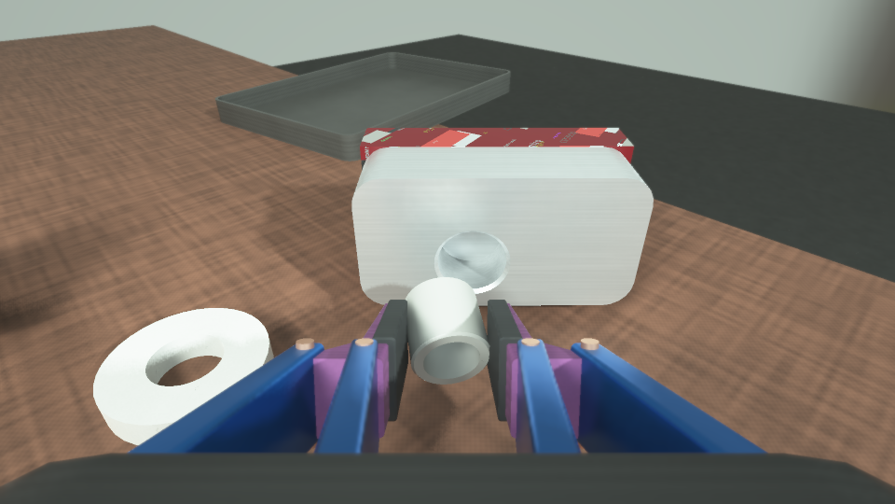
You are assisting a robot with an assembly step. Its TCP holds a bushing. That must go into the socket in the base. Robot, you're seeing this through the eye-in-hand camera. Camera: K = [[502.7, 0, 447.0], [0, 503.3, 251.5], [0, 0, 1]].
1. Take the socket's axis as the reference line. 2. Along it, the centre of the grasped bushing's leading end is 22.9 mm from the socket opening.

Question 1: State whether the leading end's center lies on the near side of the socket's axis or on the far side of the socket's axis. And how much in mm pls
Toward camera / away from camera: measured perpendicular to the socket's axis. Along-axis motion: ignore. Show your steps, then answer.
Leading end at (440, 304), socket at (472, 263)
Gap along the axis ≈ 22.9 mm
Pushed straight in, it lands at (440, 269)
Its miss has a component of 4.4 px to the far side
Scale that way ≈ 2.02 px/mm
Offset = 4.4 / 2.02 = 2.2 mm
Final answer: 2.2 mm to the far side
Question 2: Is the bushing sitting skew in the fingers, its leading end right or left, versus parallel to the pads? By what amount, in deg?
9° left
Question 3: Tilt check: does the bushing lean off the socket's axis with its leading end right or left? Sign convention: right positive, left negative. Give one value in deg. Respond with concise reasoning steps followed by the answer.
Leading end at (440, 304)
20 mm back along its center line: (448, 346)
If it were straight, that would be at (439, 341)
The difference has a component of 8.9 px right
At about 2.93 px/mm, that's 8.9 / 2.93 = 3.0 mm
Its rear end leans asin(3.0 / 20) = 9° that way, so its leading end points left
Final answer: -9
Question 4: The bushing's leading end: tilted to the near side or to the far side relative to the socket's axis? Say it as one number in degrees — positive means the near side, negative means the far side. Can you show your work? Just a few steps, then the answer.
If it were straight, the bushing would be seen about 39° from end-on
It's seen about 47° from end-on
Its rear end leans 47 - 39 = 8° to the far side, so its leading end points to the near side
Final answer: 8
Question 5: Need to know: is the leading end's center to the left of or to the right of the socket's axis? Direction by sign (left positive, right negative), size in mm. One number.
13.1
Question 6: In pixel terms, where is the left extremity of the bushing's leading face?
(403, 309)
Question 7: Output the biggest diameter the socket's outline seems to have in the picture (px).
69
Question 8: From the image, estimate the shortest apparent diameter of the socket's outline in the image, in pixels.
57
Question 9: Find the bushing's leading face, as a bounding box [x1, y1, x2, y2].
[403, 277, 475, 328]
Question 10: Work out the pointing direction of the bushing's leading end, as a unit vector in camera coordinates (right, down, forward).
[-0.16, -0.64, 0.75]
